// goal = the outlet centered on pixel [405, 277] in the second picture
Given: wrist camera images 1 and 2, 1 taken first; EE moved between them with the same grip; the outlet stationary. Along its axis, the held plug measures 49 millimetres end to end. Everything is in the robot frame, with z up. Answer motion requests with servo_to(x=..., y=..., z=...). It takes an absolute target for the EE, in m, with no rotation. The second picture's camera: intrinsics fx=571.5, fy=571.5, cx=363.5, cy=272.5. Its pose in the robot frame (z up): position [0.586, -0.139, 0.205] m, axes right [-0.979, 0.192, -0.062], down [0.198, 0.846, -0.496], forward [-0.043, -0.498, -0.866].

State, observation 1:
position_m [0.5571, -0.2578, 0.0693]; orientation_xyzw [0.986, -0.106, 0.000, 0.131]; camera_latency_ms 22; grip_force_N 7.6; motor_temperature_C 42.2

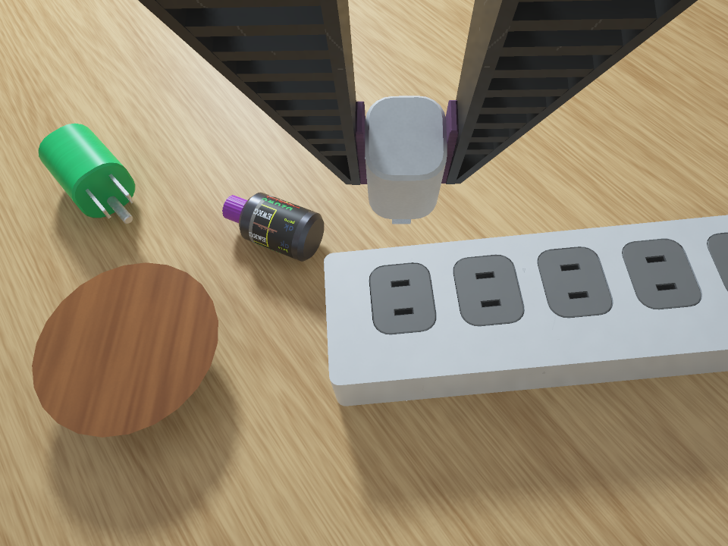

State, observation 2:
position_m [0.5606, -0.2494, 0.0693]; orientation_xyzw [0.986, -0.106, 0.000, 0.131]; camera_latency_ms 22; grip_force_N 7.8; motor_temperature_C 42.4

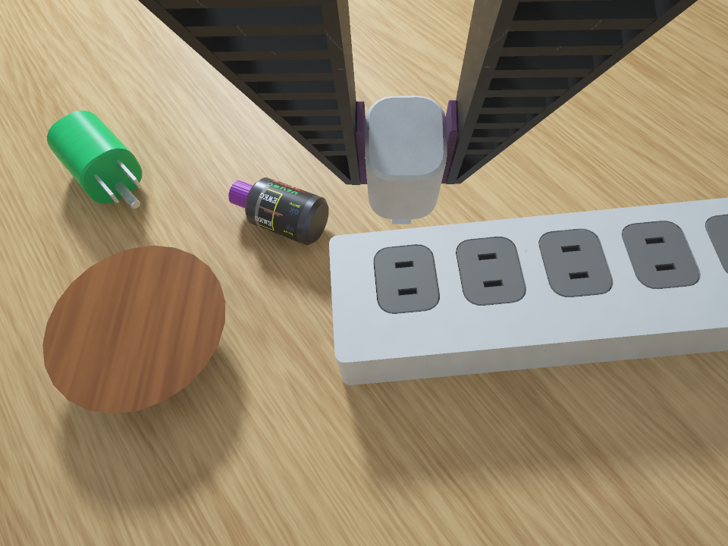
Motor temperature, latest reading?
42.4 C
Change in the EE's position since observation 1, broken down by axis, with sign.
[0.0035, 0.0084, 0.0000]
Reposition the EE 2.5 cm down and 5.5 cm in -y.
servo_to(x=0.5606, y=-0.3044, z=0.0443)
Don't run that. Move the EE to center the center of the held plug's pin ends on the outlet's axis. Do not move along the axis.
servo_to(x=0.5597, y=-0.2459, z=0.0693)
